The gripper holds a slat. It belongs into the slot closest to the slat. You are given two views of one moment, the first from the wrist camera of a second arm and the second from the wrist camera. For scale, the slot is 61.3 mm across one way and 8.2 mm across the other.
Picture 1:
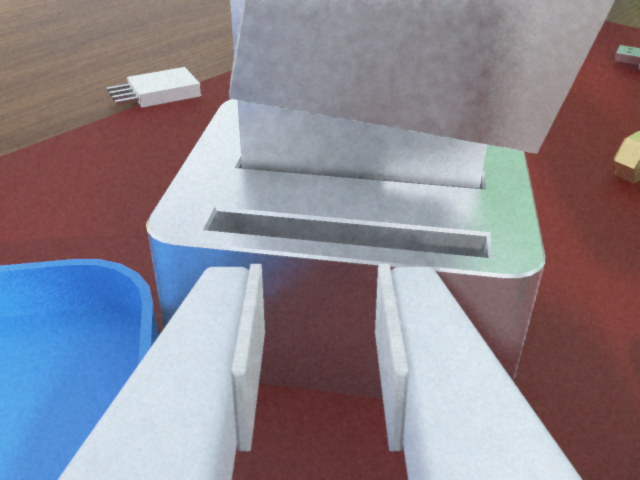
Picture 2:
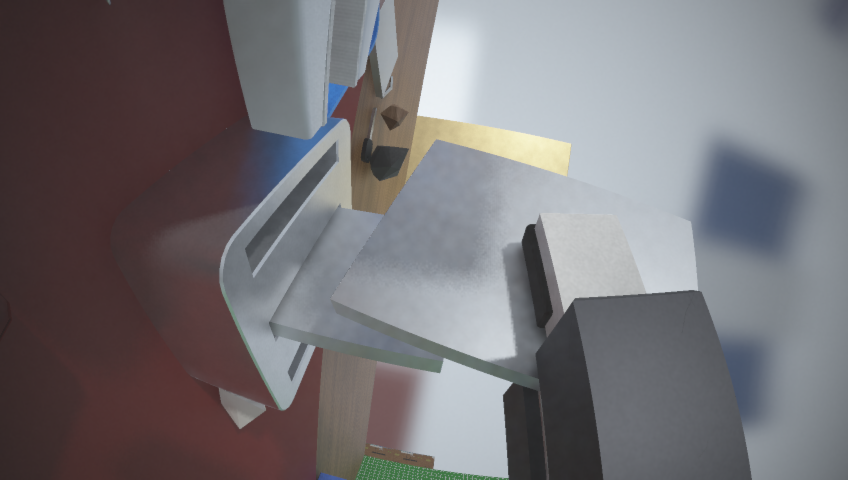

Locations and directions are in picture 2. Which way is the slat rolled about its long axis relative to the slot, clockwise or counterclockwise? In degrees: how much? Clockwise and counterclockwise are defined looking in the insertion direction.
counterclockwise, 13.3 degrees
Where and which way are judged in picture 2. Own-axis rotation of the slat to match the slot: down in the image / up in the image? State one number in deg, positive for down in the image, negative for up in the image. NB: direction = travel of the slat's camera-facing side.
-13.3
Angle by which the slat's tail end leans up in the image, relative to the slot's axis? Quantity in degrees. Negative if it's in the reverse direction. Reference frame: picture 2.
-7.5
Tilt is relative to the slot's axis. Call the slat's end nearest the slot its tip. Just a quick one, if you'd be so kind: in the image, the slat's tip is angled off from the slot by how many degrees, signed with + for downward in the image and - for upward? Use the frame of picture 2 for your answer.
-7.5°
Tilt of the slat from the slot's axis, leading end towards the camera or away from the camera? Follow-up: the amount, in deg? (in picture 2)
away, 10.8 degrees
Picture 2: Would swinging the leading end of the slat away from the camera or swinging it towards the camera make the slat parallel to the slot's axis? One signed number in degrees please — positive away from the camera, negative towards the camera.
-10.8
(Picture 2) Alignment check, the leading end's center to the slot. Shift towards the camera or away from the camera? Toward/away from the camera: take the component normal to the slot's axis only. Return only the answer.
away
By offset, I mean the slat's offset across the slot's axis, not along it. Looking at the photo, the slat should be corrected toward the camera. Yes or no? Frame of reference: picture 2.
No
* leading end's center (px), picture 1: (387, 119)
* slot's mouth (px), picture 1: (346, 231)
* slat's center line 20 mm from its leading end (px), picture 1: (422, 16)
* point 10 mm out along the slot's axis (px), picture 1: (348, 192)
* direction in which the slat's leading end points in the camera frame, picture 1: [-0.23, 0.77, 0.60]
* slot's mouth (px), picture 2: (301, 194)
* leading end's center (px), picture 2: (392, 212)
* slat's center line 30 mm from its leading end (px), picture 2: (505, 248)
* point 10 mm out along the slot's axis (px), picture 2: (332, 199)
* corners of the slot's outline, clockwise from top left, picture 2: (337, 141), (338, 161), (254, 274), (246, 249)
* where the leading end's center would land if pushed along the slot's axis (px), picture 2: (289, 195)
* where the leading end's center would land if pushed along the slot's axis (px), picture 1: (378, 245)
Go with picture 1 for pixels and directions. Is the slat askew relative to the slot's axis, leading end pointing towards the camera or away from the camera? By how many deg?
away, 0.9 degrees
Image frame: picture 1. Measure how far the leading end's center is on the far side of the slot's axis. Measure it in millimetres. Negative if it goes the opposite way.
-5
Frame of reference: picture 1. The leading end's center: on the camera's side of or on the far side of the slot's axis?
camera's side
